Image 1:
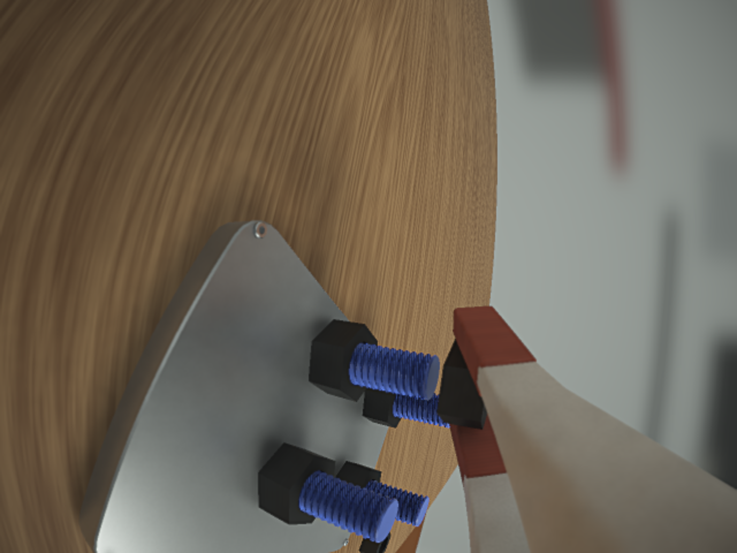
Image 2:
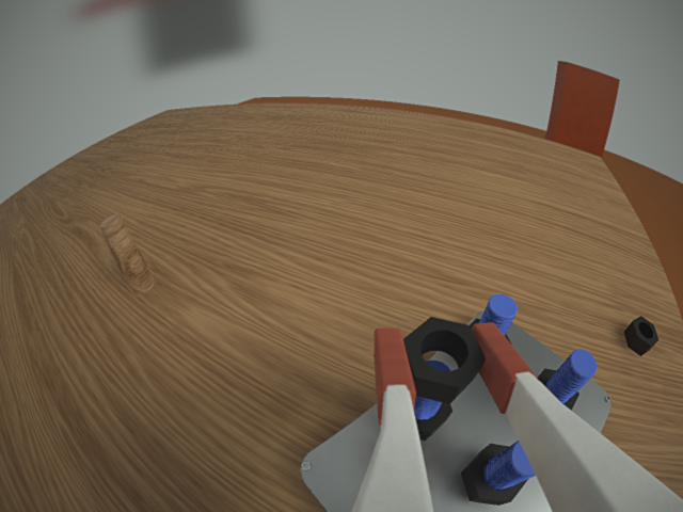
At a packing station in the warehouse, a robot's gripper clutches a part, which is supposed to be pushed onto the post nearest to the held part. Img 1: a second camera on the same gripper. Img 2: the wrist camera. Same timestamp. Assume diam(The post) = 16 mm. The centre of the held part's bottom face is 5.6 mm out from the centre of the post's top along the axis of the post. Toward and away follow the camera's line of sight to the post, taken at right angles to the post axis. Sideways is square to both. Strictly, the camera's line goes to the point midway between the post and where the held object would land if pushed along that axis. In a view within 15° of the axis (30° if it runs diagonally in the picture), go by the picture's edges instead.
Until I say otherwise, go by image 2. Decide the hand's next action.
It's lined up and straight, so guide it straight on.
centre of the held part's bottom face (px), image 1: (449, 381)
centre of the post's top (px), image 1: (433, 377)
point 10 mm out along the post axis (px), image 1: (462, 382)
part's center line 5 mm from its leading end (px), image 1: (464, 383)
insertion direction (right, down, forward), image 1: [-0.88, -0.07, 0.46]
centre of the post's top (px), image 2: (433, 376)
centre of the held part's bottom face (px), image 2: (437, 369)
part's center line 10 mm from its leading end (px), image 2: (442, 355)
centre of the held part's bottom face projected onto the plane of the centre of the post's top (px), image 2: (434, 376)
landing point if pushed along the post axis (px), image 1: (433, 378)
